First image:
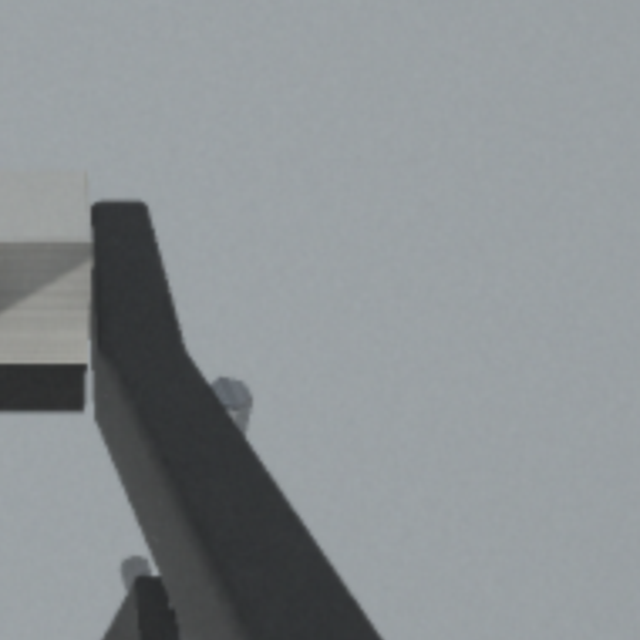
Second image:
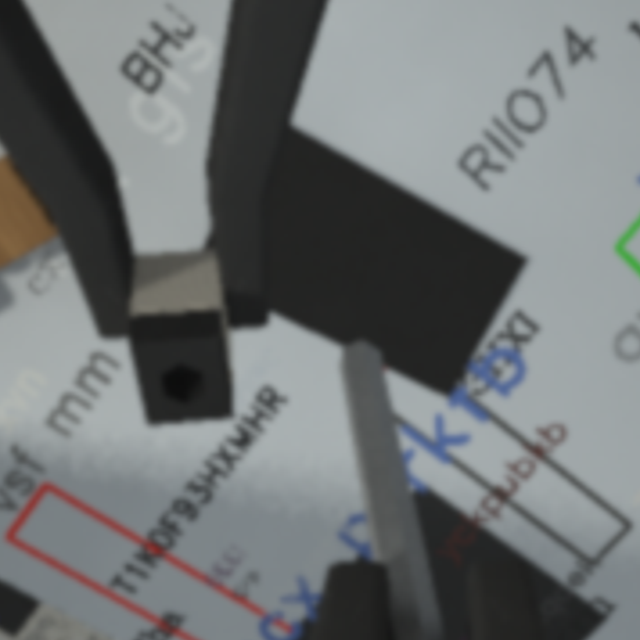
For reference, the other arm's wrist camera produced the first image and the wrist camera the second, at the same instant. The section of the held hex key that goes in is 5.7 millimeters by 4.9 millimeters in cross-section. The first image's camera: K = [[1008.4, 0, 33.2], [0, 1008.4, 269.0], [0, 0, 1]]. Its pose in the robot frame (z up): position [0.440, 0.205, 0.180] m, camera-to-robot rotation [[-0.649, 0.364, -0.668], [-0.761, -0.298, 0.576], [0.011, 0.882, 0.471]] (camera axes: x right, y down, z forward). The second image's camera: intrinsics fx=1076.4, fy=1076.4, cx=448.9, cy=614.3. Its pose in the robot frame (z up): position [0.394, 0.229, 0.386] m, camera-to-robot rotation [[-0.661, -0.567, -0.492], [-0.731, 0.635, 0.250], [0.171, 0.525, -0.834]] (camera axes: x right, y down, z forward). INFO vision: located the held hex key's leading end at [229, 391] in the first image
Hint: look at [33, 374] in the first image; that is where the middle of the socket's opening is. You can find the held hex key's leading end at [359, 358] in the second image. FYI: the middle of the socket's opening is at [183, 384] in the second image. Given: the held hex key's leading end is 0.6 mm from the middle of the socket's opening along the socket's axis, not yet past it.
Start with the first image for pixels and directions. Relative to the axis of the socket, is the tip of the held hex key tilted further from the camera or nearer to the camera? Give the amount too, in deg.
0°

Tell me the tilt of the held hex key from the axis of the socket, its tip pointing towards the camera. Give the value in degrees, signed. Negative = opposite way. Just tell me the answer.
0
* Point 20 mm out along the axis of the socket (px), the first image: [33, 480]
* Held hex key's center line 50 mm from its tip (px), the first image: [187, 620]
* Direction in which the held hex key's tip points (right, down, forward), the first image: [0.00, -0.76, -0.65]
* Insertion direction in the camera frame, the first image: [0.00, -0.76, -0.65]
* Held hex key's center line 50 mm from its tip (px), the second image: [412, 625]
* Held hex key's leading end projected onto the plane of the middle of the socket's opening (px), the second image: [358, 355]
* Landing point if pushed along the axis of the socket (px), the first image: [230, 387]
